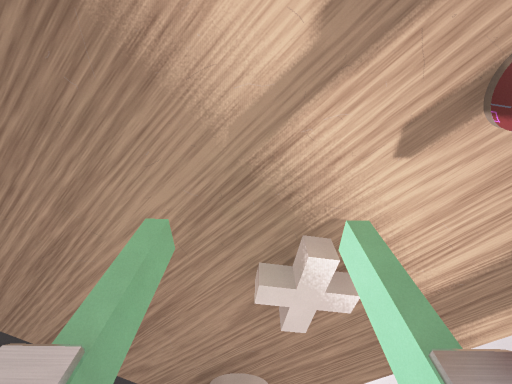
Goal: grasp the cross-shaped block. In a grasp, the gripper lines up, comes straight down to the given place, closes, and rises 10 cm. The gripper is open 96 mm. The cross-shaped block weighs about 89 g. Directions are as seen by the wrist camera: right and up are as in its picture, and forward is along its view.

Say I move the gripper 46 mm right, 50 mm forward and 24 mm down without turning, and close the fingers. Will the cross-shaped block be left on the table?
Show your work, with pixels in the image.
Open fingertips: (253, 250) and (374, 251)
Their height above the table: 14 mm
Way in: clear.
The fingers overlap it by 10 mm from their tips.
Width at the pads: 25 mm
Once gripped, the pads press on it head-on.
Weight: about 89 g
Center of mass: (304, 287), 46 mm horizontally from the middle of where it's gripped
The pads can hold that.
Answer: No

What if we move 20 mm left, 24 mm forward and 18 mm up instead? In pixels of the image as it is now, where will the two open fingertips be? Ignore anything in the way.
(157, 199) and (298, 200)

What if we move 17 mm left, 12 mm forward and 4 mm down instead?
(152, 235) and (305, 236)

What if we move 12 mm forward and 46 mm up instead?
(180, 155) and (333, 156)
